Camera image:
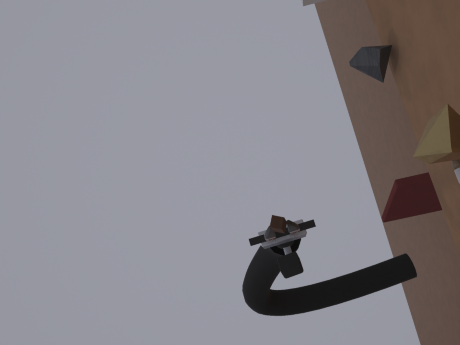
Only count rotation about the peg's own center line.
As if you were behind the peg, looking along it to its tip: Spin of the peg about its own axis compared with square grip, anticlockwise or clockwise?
anticlockwise
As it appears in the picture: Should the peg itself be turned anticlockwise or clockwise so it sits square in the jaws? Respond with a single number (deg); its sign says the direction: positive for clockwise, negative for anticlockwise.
-28
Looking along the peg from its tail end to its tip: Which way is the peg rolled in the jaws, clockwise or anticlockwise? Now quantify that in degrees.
28 degrees anticlockwise
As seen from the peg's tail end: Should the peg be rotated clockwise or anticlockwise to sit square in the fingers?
clockwise
